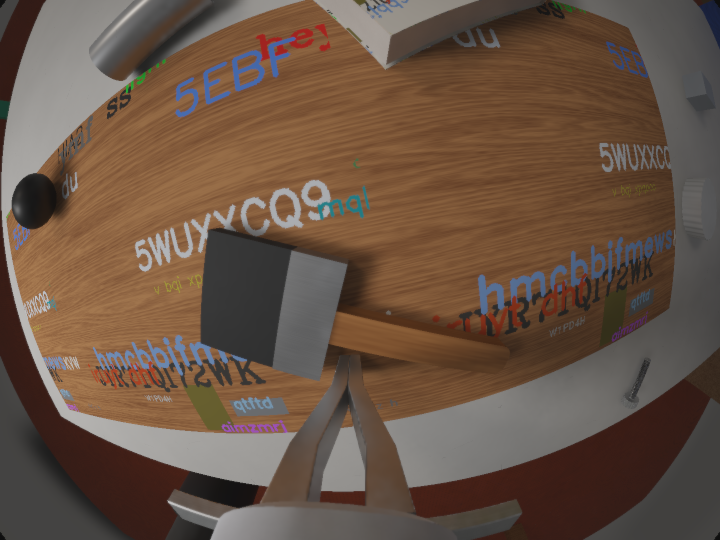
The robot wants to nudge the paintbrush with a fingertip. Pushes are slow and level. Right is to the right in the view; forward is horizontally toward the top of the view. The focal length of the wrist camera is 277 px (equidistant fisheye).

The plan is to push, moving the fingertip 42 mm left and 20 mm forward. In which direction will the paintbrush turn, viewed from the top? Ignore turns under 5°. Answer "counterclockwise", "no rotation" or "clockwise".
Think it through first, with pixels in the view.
The push goes from (350, 366) to (270, 330).
In the view, it goes mostly left.
The center of mass is at (319, 319).
The push's line passes below the center of mass.
Pushing left, below the center of mass, turns it clockwise.
Answer: clockwise

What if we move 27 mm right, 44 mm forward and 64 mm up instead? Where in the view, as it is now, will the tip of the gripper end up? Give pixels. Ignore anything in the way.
(437, 355)

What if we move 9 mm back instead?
(350, 378)
